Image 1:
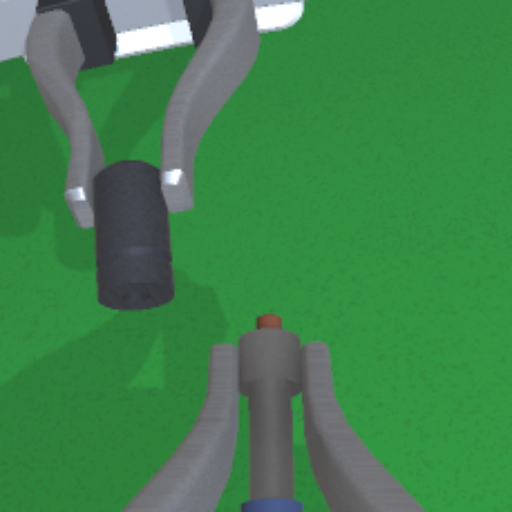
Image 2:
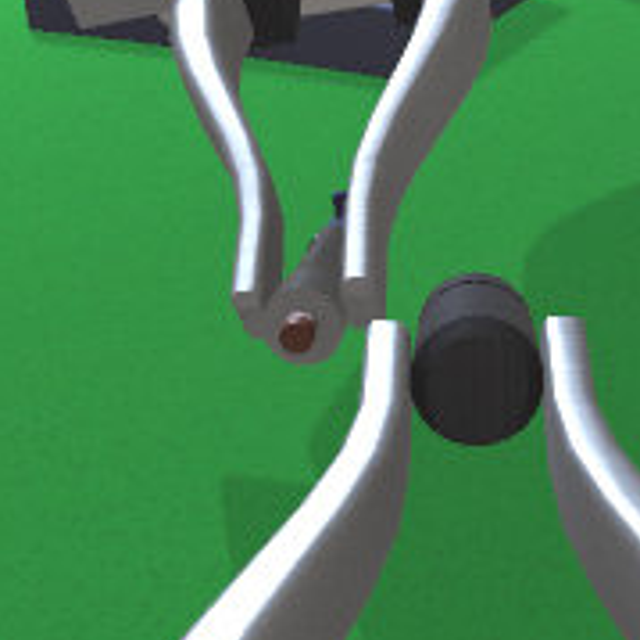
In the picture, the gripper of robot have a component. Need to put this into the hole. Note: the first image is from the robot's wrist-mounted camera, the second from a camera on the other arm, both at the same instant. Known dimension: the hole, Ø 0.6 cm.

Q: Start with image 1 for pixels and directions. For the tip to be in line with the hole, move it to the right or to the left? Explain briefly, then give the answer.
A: Tip at [268, 319], hole at [136, 297]
Gap along the axis ≈ 8.2 mm
Pushed straight in, it lands at [264, 282]
Its miss has a component of 129.3 px to the right
Scale that way ≈ 4.78 px/mm
Offset = 129.3 / 4.78 = 27.1 mm
Final answer: left
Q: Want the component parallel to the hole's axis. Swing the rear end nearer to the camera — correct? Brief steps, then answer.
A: If it were straight, the component would be seen about 71° from end-on
It's seen about 64° from end-on
Its rear end leans 71 - 64 = 7° nearer to the camera, so its tip points further from the camera
Final answer: no
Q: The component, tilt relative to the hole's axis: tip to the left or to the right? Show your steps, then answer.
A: Tip at [268, 319]
30 mm back along its center line: [271, 459]
If it were straight, that would be at [284, 462]
The difference has a component of 13.7 px to the left
At about 5.1 px/mm, that's 13.7 / 5.1 = 2.7 mm
Its rear end leans asin(2.7 / 30) = 5° that way, so its tip points to the right
Final answer: right
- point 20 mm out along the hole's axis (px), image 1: [142, 387]
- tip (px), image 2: [295, 338]
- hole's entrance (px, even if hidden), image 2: [475, 329]
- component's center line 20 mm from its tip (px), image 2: [318, 295]
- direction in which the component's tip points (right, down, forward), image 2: [-0.13, 0.42, -0.90]
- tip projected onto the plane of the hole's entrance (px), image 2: [288, 351]
